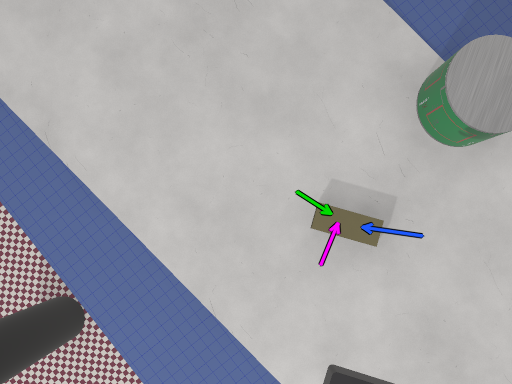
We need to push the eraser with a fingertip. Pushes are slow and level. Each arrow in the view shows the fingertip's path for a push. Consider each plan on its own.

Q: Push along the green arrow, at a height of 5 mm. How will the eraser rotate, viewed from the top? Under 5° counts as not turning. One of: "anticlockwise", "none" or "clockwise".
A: none

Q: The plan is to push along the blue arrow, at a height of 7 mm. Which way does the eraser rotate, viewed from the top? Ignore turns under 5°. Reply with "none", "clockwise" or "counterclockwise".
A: none
